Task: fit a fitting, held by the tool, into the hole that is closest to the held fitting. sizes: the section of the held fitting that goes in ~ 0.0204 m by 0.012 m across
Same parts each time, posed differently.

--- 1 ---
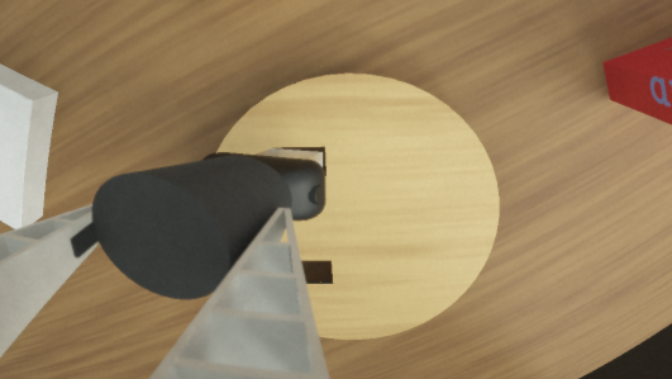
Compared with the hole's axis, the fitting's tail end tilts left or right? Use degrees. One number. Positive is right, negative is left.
-20
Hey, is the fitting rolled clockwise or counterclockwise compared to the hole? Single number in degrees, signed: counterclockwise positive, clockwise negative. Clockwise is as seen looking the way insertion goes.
0
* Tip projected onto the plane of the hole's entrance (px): [301, 154]
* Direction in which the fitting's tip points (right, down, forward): [0.24, -0.07, 0.97]

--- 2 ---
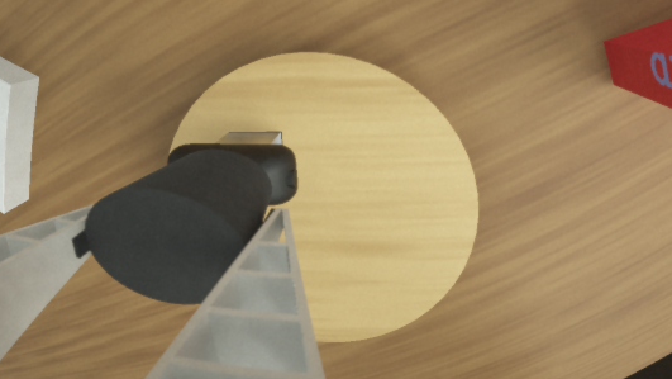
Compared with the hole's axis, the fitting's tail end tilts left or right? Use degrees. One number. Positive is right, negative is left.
0
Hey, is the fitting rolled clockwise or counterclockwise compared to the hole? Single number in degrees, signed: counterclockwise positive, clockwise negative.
0
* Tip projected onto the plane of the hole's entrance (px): [256, 147]
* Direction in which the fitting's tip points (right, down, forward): [0.01, -0.18, 0.98]

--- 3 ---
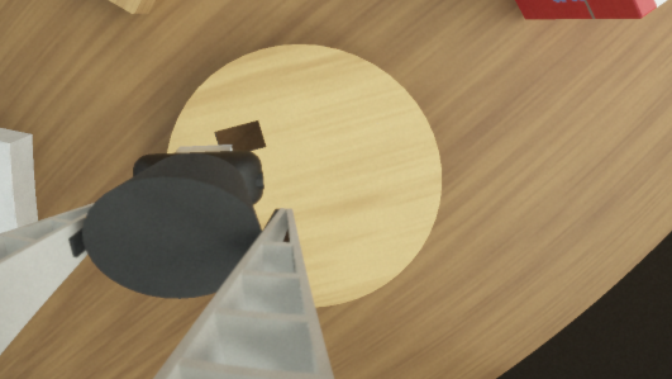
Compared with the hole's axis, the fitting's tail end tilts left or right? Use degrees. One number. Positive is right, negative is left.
8
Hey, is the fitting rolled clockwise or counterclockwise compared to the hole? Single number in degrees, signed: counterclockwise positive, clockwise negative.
-13
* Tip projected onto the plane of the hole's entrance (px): [222, 143]
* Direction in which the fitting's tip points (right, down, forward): [-0.27, -0.08, 0.96]

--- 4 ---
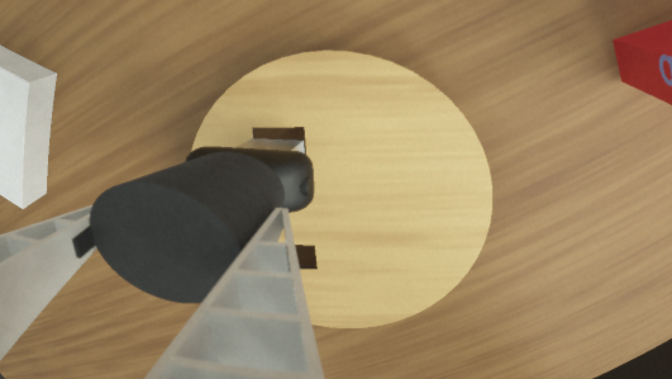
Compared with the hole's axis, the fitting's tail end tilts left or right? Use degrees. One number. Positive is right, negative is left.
-7
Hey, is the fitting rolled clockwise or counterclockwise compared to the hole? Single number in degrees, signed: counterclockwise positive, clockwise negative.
-1
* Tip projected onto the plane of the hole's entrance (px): [283, 147]
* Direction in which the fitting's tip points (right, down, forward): [0.13, -0.14, 0.98]

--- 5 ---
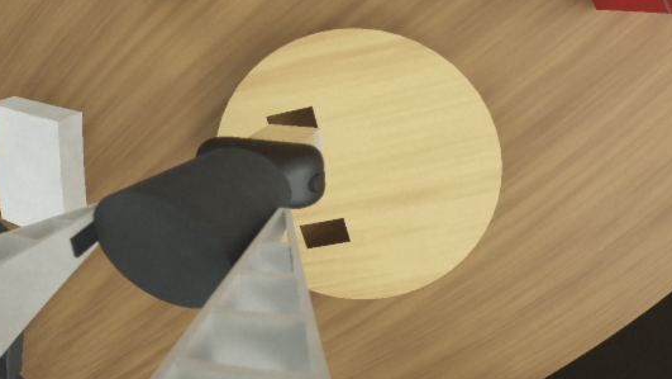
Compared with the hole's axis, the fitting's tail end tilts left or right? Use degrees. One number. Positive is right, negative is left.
-13
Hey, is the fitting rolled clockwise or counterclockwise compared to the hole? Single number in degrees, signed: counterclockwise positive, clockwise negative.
-13
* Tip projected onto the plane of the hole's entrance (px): [309, 123]
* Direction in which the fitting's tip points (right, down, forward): [0.23, -0.23, 0.95]

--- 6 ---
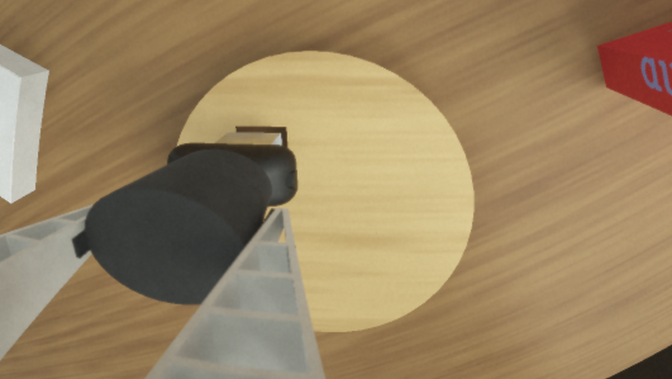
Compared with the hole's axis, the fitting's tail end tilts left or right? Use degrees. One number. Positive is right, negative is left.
0
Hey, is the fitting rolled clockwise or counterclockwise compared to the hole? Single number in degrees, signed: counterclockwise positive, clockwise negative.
0
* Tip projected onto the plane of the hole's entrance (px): [261, 141]
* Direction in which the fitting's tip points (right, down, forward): [0.01, -0.18, 0.98]

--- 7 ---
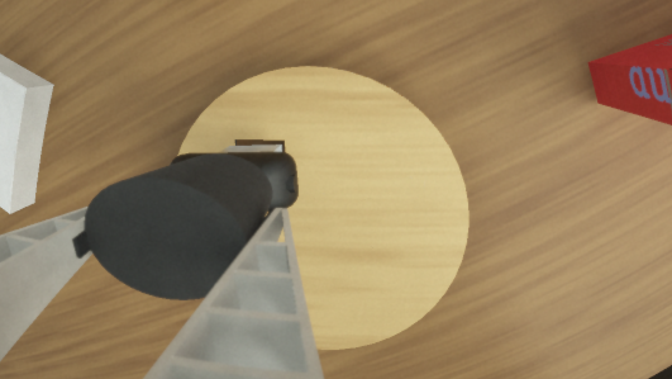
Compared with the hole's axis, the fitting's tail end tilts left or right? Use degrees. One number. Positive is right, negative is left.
0
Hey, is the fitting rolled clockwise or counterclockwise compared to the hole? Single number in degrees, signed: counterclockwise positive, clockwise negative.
3
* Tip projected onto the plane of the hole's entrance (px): [264, 154]
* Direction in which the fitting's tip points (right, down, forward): [0.01, -0.09, 1.00]

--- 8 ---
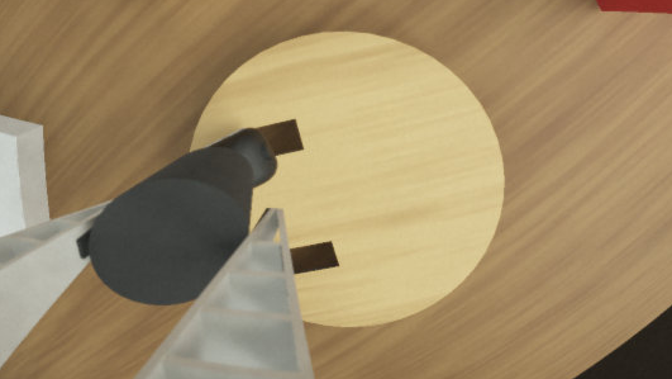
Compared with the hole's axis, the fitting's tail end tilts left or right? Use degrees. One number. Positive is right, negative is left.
5
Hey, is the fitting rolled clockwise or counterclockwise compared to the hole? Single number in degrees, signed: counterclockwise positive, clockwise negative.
12
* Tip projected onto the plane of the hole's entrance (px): [231, 150]
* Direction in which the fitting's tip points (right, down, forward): [-0.14, -0.14, 0.98]
